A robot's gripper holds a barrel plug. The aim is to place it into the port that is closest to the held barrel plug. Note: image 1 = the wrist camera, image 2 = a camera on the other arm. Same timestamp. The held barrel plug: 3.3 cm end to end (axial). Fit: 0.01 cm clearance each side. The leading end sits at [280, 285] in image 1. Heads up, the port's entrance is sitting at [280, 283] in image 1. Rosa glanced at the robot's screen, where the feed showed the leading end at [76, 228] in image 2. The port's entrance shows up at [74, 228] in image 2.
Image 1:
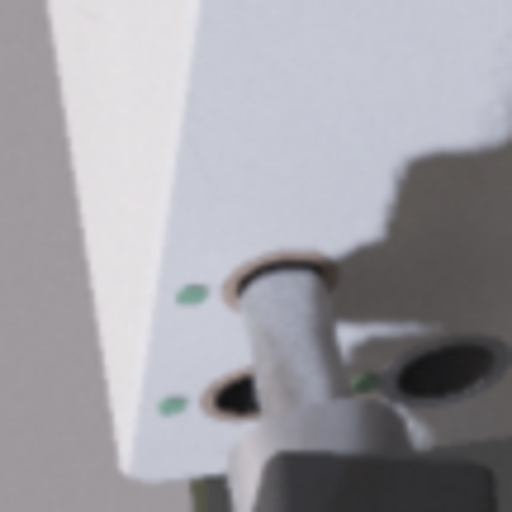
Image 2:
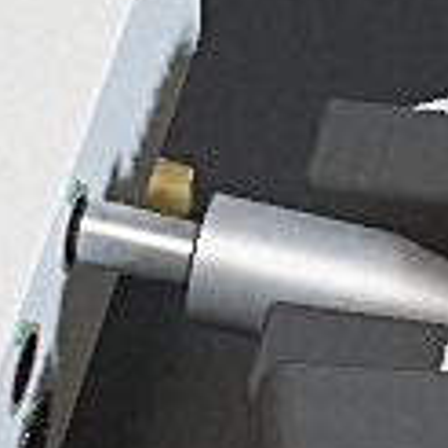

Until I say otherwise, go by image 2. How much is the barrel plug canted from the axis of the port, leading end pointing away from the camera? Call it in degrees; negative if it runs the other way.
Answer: 0.0
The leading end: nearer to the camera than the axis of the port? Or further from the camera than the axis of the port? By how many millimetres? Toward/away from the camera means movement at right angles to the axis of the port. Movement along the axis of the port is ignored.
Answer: 0.0 mm
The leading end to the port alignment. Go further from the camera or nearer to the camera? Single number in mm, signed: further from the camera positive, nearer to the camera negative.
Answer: 0.0
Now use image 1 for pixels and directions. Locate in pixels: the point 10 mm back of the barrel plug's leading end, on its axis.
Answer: [314, 432]
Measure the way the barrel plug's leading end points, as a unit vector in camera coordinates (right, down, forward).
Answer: [-0.18, -0.69, 0.70]
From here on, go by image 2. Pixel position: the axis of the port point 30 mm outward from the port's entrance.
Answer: [429, 312]
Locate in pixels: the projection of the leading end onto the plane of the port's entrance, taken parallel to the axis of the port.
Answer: [74, 228]
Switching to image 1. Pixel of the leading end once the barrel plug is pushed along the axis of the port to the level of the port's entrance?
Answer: [279, 282]
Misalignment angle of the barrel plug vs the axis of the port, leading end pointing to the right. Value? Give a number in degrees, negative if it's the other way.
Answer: 0.0
